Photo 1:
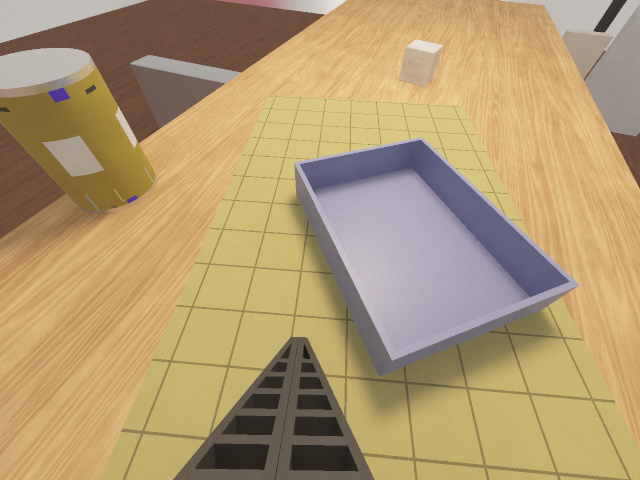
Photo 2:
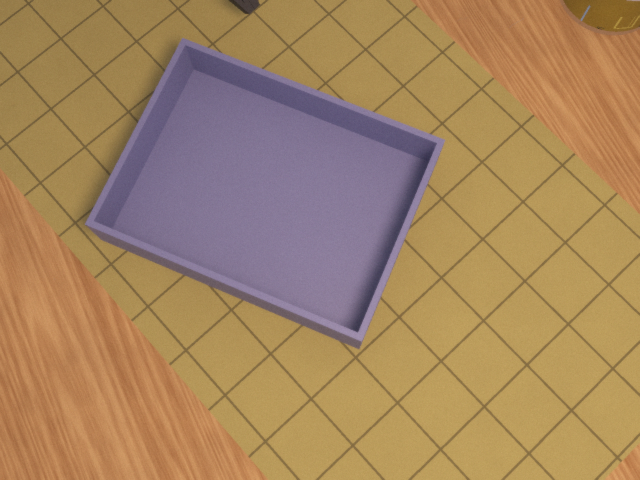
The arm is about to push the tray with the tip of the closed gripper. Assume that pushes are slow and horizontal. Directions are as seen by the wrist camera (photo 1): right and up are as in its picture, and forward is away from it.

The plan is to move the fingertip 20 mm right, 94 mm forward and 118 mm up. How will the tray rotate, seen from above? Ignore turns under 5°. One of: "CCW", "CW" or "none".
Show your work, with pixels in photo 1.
The push goes from [298, 343] to [327, 178].
In photo 1, it goes mostly up.
The center of mass is at [403, 234]. Projected to the push's height, it's at [407, 224].
The push's line passes left of the center of mass.
Pushing up, left of the center of mass, turns it clockwise.
Answer: CW
